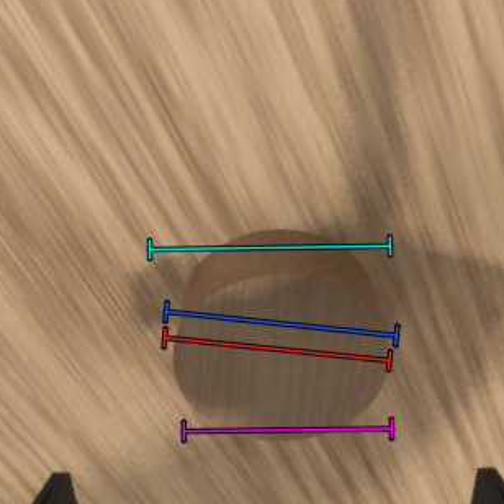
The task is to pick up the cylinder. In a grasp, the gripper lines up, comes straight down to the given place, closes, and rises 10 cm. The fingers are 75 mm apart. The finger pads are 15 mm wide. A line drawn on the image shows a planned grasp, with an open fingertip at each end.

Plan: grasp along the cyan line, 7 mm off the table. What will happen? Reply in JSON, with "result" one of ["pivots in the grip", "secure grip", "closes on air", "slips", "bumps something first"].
{"result": "slips"}
